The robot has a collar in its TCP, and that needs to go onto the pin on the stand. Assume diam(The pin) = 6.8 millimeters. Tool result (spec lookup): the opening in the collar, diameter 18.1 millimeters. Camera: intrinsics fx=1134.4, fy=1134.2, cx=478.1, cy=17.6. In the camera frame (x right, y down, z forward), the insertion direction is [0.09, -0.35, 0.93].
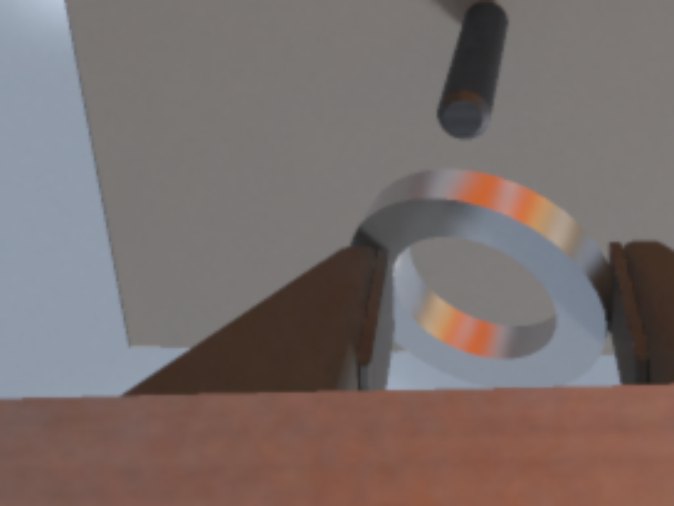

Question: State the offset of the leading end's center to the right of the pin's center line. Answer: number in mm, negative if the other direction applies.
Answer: 6

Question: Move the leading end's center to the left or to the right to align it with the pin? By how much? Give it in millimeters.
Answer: Left, 6 mm

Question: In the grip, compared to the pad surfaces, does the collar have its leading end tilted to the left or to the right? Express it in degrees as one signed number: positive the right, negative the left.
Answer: 19

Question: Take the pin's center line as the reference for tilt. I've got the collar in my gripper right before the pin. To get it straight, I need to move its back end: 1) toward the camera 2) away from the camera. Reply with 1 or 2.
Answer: 1

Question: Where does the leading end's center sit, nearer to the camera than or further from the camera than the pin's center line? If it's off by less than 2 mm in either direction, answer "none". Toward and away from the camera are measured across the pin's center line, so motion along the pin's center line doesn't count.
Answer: Further

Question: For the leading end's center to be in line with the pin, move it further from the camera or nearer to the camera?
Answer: Nearer

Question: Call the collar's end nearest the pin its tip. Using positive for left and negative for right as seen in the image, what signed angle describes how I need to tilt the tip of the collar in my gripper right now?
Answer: 11°
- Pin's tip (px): (463, 118)
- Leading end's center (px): (487, 267)
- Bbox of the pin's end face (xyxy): [443, 100, 482, 135]
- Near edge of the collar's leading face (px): (498, 175)
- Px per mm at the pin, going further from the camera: 7.2
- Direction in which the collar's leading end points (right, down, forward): [0.32, -0.56, 0.76]
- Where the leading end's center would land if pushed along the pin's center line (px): (502, 164)
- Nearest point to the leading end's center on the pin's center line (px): (440, 214)
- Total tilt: 21 degrees
